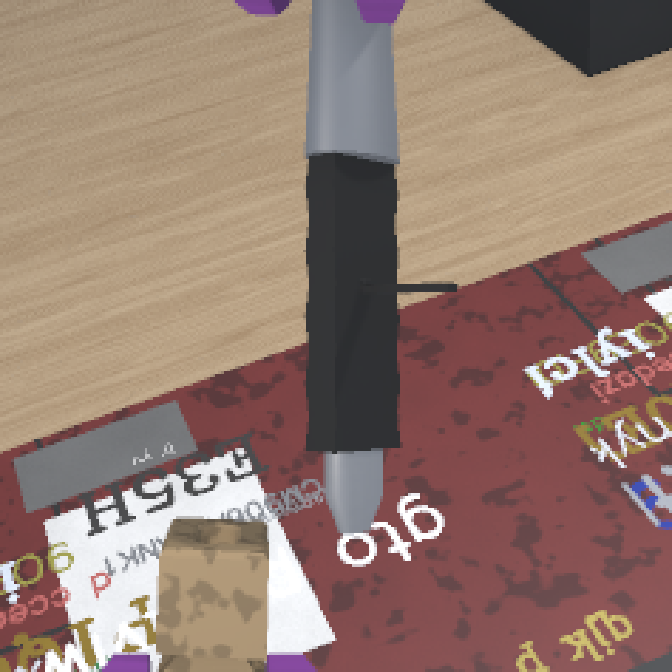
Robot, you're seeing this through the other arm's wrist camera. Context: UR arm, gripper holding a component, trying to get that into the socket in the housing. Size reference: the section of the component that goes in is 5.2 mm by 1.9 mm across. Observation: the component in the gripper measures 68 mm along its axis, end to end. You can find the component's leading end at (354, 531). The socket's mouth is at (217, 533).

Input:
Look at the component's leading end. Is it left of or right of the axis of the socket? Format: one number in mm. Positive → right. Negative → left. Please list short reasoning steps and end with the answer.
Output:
Tip at (354, 531), socket at (217, 533)
Gap along the axis ≈ 0.5 mm
Pushed straight in, it lands at (354, 540)
Its miss has a component of 137.3 px right
Scale that way ≈ 14.95 px/mm
Offset = 137.3 / 14.95 = 9.2 mm
Final answer: 9.2
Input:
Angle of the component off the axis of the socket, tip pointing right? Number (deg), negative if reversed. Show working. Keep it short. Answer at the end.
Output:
Tip at (354, 531)
30 mm back along its center line: (352, 94)
If it were straight, that would be at (364, 88)
The difference has a component of 10.1 px left
At about 14.38 px/mm, that's 10.1 / 14.38 = 0.7 mm
Its back end leans asin(0.7 / 30) = 1° that way, so its tip points right
Final answer: 1
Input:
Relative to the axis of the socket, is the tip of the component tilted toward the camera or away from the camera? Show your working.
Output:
If it were straight, the component would be seen about 78° from end-on
It's seen about 82° from end-on
Its back end leans 82 - 78 = 4° away from the camera, so its tip points toward the camera
Final answer: toward
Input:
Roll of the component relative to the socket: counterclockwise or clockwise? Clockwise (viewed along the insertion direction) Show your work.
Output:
Across its tip, its midline runs from (348, 530) to (360, 532)
Matched to the socket, that would run from (346, 531) to (362, 531)
So it's rolled about 42° clockwise
Final answer: clockwise
